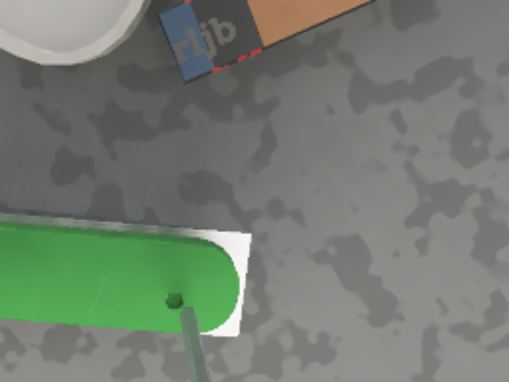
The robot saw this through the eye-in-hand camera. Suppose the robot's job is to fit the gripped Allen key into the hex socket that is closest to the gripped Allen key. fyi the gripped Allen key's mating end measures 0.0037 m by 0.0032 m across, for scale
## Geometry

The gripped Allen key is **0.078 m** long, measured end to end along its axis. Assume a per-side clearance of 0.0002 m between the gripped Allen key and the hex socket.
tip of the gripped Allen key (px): (187, 313)
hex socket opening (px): (174, 302)
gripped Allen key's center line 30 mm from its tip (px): (197, 360)
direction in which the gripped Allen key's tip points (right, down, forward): [0.01, -0.30, 0.95]
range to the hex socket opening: 20.4 cm
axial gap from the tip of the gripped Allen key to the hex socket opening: 7.6 mm
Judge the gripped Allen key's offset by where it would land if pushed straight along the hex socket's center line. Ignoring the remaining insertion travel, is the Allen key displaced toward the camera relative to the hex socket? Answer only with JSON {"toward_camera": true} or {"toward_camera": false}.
{"toward_camera": false}
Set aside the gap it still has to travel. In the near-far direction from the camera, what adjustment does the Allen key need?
Move it nearer the camera.
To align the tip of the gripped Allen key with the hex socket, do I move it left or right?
left
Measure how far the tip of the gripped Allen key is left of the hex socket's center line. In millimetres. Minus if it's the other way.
-2.5
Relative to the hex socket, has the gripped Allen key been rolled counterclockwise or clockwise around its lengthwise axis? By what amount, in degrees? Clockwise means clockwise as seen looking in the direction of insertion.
Can't tell exactly from this view: somewhere between 16 deg clockwise and 14 deg counterclockwise. A closer look or another angle would help.
